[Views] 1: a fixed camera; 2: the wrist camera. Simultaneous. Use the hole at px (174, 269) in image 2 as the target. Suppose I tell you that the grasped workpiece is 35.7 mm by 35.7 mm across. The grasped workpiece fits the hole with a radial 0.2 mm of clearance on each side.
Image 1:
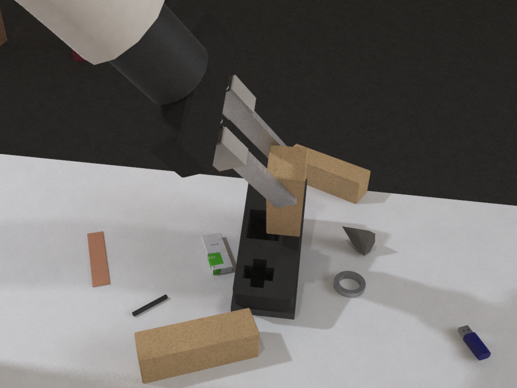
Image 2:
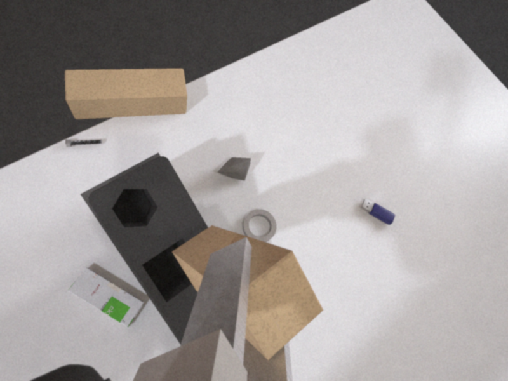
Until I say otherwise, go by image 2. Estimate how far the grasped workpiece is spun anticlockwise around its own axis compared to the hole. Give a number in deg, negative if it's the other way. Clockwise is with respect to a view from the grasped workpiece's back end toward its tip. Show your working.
Across its tip, its midline runs from (185, 269) to (221, 244)
Matched to the hole, that would run from (185, 269) to (221, 244)
So it's rolled about 0°
Final answer: 0

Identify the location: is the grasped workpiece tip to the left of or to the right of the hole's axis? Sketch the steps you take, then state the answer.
Tip at (203, 257), hole at (174, 269)
Gap along the axis ≈ 14.8 mm
Pushed straight in, it lands at (198, 253)
Its miss has a component of 23.7 px to the right
Scale that way ≈ 1.24 px/mm
Offset = 23.7 / 1.24 = 19.1 mm
Final answer: Right

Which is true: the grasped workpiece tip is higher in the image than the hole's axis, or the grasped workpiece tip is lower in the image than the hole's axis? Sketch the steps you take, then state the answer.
Tip at (203, 257), hole at (174, 269)
Gap along the axis ≈ 14.8 mm
Pushed straight in, it lands at (198, 253)
Its miss has a component of 14.0 px toward the top of the picture
Scale that way ≈ 1.25 px/mm
Offset = 14.0 / 1.25 = 11.2 mm
Final answer: Higher

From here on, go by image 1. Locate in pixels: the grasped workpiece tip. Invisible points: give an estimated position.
(284, 220)

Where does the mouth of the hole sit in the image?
(264, 224)

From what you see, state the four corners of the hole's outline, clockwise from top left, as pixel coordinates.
(250, 209), (282, 212), (279, 241), (246, 237)

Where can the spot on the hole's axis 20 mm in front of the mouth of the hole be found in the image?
(264, 216)

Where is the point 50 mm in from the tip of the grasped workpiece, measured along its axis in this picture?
(285, 198)

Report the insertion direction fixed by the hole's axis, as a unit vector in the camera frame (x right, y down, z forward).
[0.02, 0.49, 0.87]

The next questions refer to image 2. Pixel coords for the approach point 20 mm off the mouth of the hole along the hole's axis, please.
(180, 275)

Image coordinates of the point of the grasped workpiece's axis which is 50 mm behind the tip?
(227, 271)

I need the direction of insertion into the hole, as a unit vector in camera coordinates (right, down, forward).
[-0.43, -0.01, 0.90]

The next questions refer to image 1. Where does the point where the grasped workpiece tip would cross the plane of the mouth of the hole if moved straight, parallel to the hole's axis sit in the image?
(284, 226)
